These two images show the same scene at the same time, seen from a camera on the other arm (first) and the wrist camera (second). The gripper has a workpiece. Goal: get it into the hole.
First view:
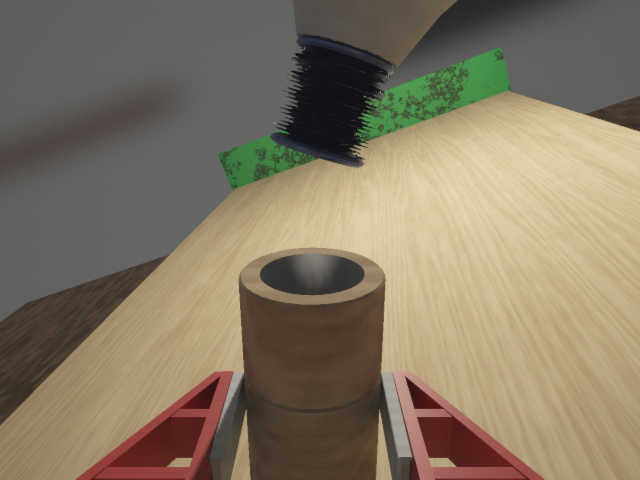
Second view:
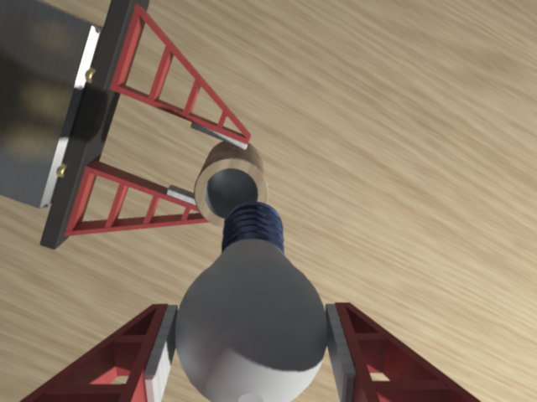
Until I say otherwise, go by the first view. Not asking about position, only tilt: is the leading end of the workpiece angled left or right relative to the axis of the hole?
left
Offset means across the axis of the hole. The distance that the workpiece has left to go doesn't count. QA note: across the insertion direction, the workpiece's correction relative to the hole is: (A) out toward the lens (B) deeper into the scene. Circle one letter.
A
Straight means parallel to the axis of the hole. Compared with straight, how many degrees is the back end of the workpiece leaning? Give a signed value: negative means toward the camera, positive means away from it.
+5.3°
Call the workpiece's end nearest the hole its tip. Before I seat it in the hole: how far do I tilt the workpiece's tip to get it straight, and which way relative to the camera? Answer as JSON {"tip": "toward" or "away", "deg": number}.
{"tip": "away", "deg": 5.3}
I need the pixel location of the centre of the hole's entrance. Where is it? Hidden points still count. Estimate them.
x=312, y=272
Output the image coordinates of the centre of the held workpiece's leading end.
x=316, y=153
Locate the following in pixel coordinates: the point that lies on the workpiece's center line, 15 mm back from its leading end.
x=343, y=64
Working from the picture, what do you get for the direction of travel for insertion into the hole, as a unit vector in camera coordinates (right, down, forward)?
[0.00, 0.94, 0.33]
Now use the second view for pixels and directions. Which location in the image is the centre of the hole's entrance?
x=231, y=194
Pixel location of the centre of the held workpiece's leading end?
x=253, y=223
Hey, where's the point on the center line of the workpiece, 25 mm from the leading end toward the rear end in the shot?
x=252, y=288
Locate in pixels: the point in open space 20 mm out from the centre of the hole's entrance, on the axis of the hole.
x=229, y=213
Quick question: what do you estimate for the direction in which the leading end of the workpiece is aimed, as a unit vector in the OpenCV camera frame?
[-0.02, -0.57, 0.82]
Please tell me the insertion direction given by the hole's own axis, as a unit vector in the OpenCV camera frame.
[-0.05, -0.29, 0.96]
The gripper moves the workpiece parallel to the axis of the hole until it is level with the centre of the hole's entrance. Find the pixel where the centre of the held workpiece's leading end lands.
x=252, y=204
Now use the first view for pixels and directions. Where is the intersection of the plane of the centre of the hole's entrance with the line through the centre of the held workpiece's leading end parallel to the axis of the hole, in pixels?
x=316, y=255
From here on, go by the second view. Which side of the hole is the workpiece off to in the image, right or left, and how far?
Right, 7 mm
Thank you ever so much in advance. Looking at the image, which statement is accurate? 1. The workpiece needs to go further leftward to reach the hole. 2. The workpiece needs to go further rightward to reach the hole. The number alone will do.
1
